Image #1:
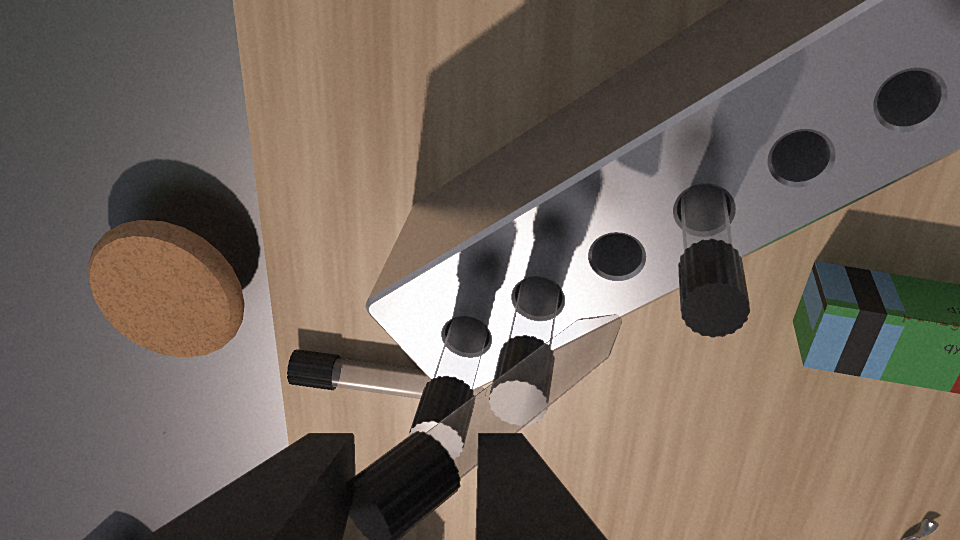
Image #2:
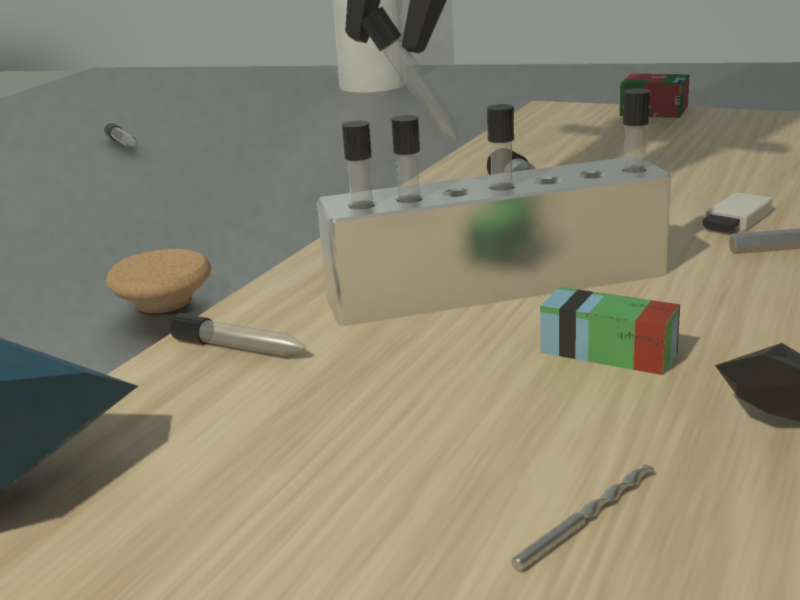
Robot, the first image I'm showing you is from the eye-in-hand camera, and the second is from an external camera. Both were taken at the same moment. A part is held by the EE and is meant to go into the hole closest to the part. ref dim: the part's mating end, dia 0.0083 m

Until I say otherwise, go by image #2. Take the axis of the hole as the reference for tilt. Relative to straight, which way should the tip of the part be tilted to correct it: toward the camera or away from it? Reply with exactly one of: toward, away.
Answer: away

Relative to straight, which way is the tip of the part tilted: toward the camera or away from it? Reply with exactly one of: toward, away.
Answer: toward

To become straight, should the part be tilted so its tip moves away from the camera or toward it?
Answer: It should be tilted so its tip moves away from the camera.

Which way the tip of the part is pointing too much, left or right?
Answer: It points too much to the right.

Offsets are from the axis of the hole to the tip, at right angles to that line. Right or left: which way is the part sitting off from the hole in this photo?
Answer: right
